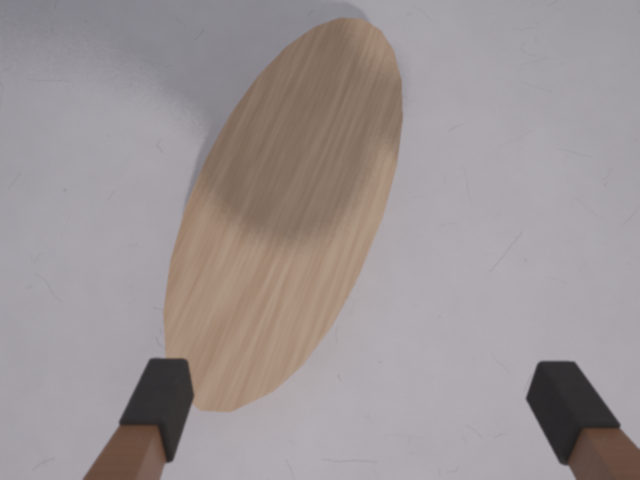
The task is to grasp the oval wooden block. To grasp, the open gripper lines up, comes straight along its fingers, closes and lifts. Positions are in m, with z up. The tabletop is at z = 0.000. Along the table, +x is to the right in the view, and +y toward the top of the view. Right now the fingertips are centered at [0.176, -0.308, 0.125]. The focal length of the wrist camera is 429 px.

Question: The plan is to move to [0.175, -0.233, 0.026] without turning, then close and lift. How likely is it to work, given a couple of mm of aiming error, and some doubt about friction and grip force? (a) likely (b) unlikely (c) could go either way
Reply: b

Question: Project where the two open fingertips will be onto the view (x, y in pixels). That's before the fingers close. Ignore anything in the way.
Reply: [259, 214] and [411, 215]
